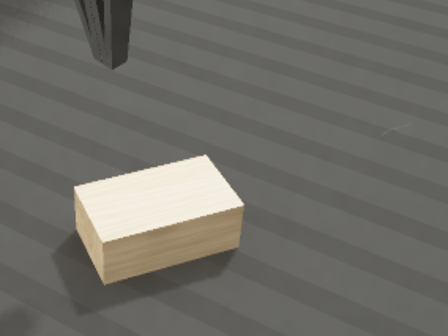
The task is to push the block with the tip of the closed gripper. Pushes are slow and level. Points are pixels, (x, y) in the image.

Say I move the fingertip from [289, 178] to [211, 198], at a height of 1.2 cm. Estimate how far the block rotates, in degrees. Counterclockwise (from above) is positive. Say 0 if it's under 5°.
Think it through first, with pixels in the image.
In the image, it goes mostly left.
The center of mass is at [156, 217]. Projected to the push's height, it's at [157, 213].
The push's line passes through the center of mass.
Pushing left, through the center of mass, slides it with almost no turn.
Answer: 0
